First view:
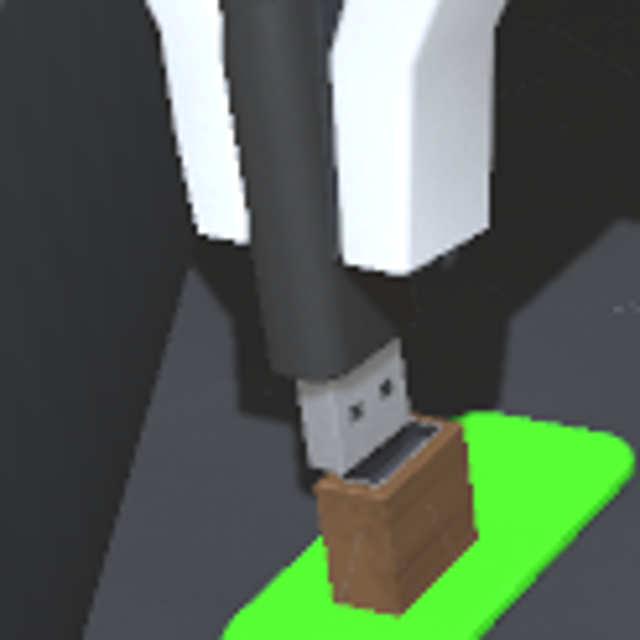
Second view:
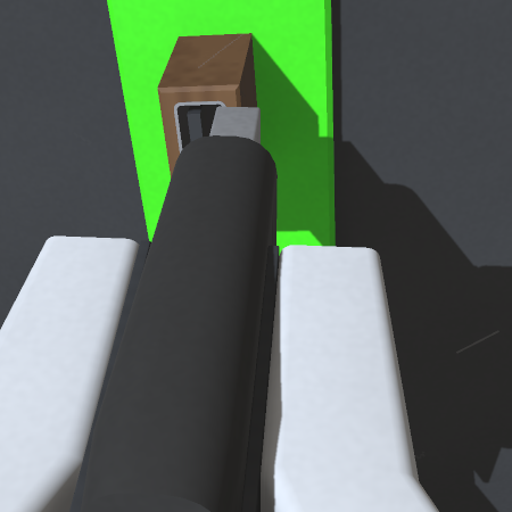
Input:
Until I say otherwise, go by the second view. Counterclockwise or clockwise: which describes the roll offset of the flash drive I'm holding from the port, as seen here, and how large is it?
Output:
Clockwise, 4°.
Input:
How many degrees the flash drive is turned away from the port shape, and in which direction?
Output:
4° clockwise
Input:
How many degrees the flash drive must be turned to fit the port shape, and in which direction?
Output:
4° counterclockwise
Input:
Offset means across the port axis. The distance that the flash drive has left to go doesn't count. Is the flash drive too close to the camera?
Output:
Yes.
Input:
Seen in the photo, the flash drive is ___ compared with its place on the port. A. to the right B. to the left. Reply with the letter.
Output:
A
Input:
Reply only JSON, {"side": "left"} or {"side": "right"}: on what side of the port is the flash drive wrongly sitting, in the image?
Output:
{"side": "right"}
